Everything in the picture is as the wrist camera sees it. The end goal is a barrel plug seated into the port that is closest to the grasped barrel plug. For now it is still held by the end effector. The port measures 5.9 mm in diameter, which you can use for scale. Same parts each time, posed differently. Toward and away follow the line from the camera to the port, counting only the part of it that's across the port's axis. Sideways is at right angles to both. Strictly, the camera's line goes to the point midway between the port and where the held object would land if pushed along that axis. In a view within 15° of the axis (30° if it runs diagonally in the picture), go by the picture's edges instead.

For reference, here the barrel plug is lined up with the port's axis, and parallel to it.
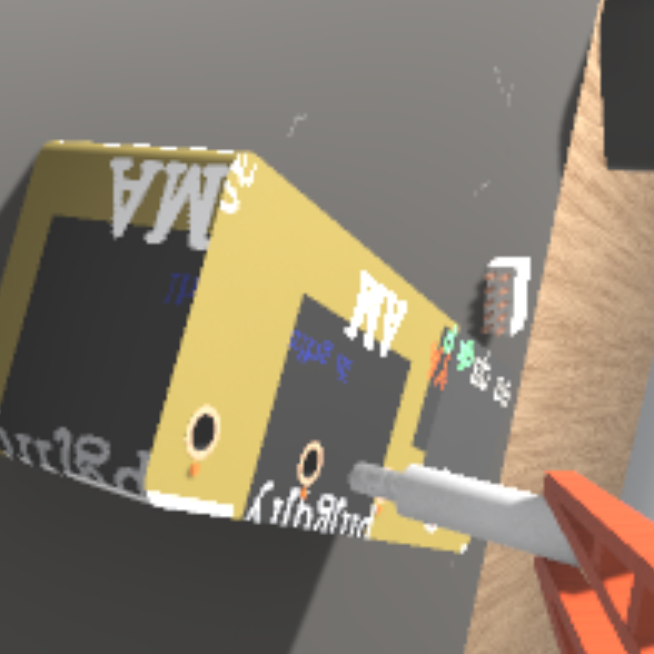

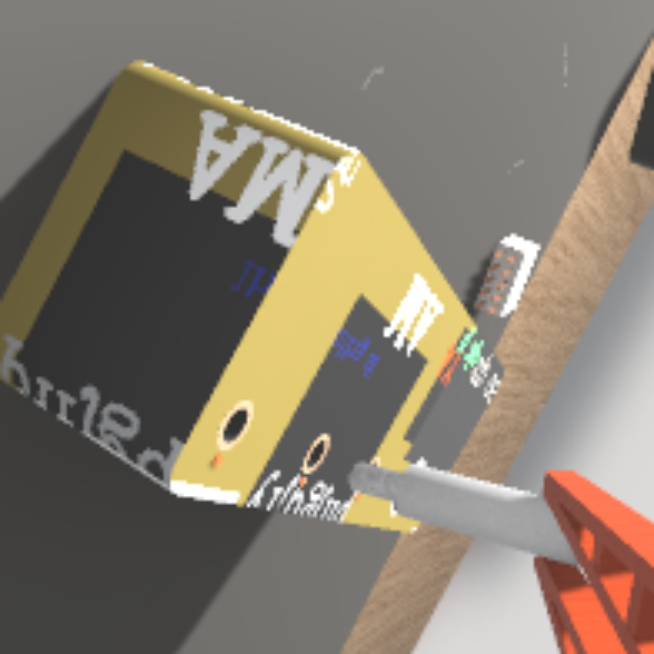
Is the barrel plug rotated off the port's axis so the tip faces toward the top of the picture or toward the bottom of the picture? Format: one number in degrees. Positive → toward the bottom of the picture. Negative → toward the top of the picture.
14
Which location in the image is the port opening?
[316, 454]

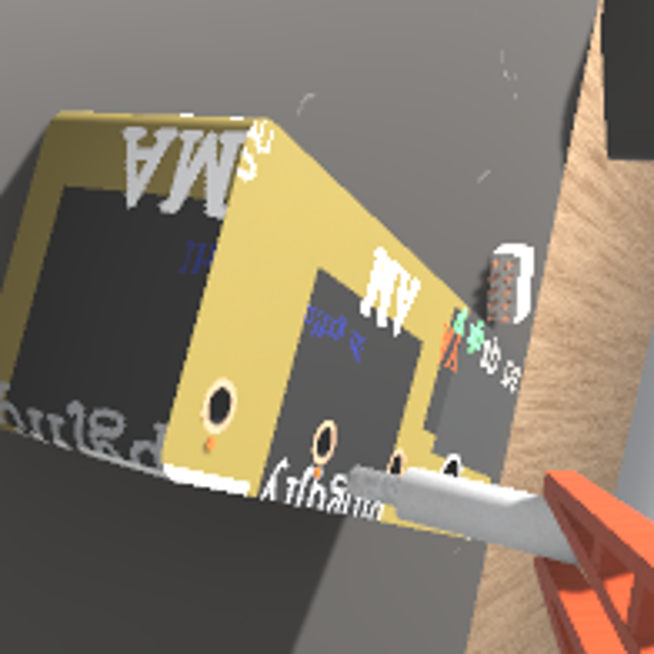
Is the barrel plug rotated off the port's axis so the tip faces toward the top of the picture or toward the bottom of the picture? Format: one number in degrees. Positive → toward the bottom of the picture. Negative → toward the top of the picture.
1
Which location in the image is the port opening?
[324, 442]

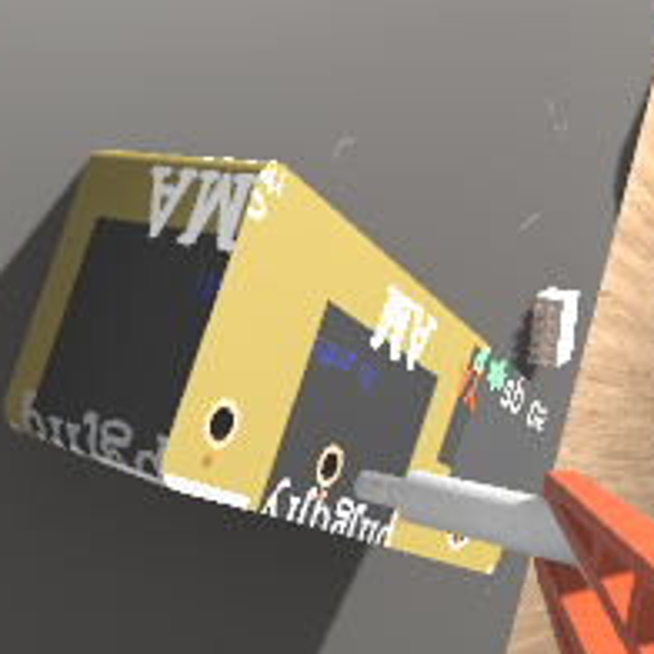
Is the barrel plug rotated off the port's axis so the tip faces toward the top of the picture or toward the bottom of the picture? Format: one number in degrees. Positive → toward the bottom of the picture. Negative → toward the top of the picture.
4
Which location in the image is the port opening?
[329, 466]

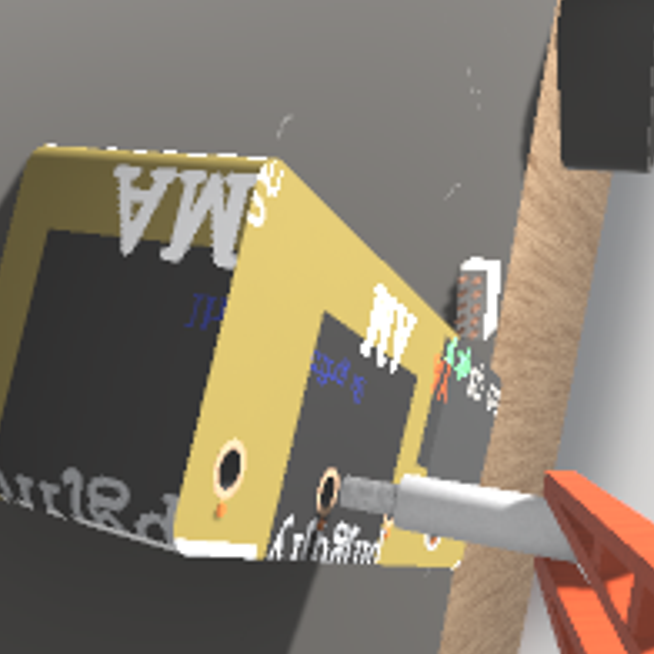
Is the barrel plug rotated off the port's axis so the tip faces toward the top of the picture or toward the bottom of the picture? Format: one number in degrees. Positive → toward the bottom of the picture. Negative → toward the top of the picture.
3
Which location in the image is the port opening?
[327, 492]

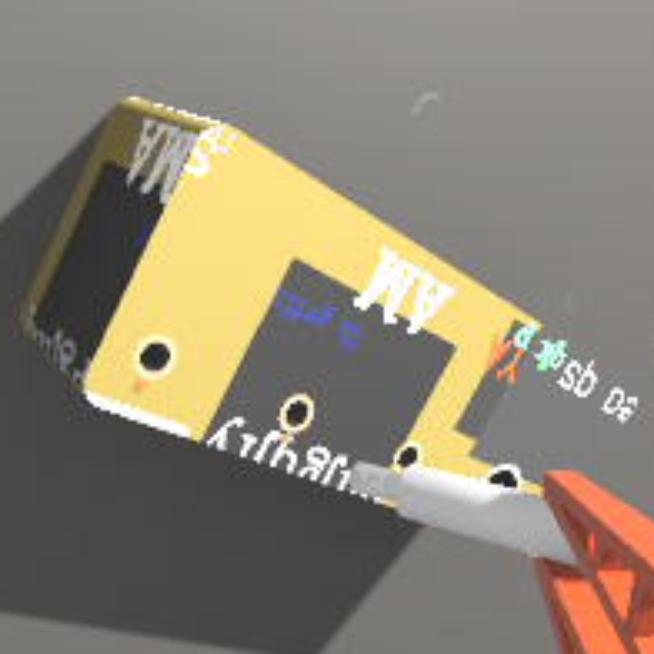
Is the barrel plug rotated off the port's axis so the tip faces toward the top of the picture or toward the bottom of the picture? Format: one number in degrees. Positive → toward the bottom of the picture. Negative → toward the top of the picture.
20
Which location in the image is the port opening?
[296, 413]

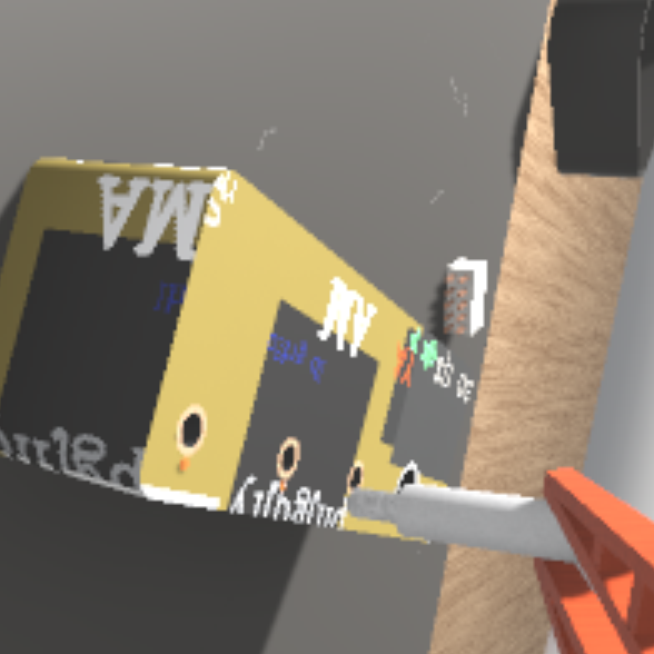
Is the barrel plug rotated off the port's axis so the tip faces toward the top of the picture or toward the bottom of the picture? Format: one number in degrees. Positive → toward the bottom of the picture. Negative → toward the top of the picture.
6
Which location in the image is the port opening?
[288, 458]
